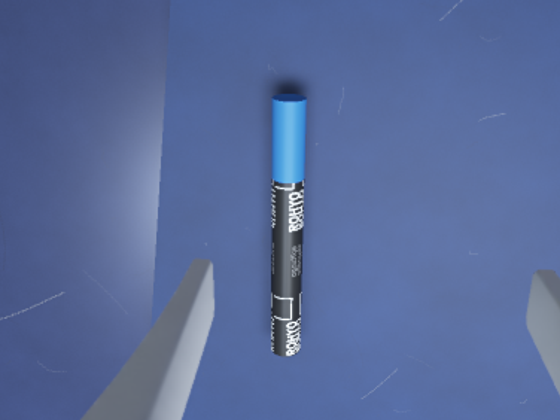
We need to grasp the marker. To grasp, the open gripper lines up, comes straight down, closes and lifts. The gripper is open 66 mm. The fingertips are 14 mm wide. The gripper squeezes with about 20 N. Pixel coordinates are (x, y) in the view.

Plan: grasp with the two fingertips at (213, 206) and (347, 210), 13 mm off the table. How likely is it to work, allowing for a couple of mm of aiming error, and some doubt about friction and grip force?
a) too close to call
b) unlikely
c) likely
a
